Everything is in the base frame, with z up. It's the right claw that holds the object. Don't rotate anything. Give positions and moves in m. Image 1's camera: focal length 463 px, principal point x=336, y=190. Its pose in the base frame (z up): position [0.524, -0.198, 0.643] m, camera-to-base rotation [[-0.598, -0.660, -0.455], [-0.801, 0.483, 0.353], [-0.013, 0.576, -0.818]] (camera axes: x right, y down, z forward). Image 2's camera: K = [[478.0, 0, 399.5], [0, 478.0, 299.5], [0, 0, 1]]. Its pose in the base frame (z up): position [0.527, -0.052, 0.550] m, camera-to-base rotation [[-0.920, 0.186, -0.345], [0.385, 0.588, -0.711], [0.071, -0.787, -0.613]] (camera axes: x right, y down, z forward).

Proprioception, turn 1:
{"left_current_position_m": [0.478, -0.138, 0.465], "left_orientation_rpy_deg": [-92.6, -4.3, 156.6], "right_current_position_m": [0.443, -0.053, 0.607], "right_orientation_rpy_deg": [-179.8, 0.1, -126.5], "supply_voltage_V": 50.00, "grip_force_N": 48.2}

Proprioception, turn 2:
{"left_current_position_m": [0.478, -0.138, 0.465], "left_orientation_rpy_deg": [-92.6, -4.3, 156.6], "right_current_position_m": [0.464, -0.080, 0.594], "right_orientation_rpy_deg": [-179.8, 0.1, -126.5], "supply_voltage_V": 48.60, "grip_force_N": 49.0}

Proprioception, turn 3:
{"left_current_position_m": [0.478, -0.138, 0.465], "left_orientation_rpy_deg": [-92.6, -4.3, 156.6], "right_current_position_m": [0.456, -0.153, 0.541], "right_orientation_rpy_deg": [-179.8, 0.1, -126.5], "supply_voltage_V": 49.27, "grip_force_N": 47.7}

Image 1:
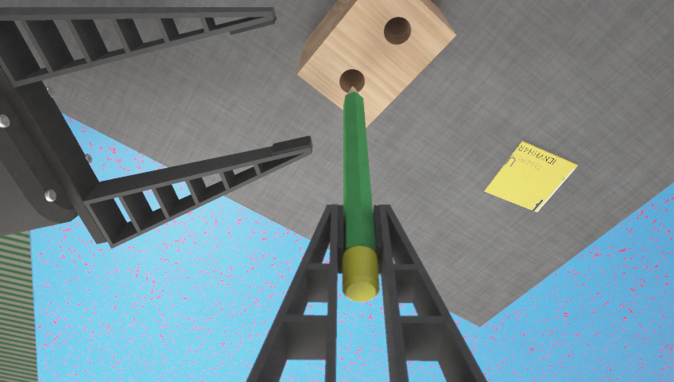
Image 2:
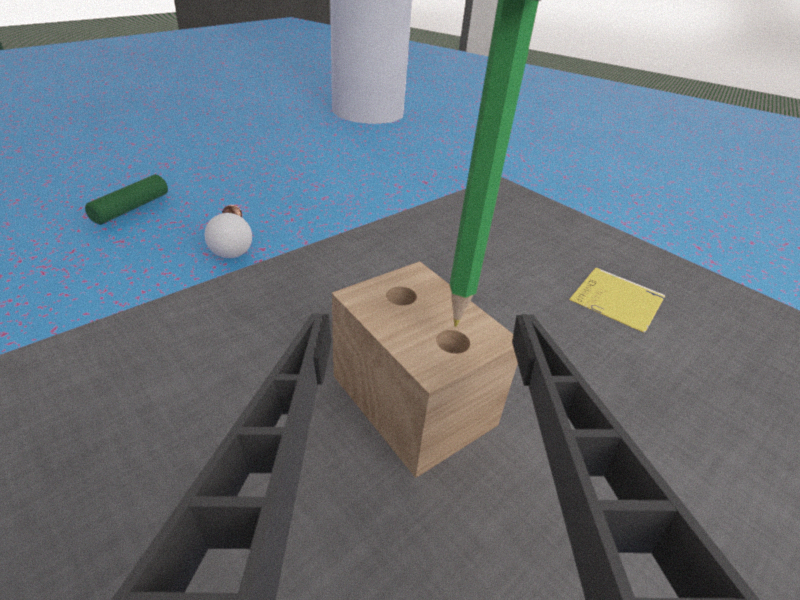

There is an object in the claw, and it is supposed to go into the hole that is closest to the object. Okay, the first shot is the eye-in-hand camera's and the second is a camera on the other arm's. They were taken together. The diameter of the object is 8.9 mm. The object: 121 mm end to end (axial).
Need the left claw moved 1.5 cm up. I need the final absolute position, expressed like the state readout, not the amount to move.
[0.478, -0.138, 0.480]
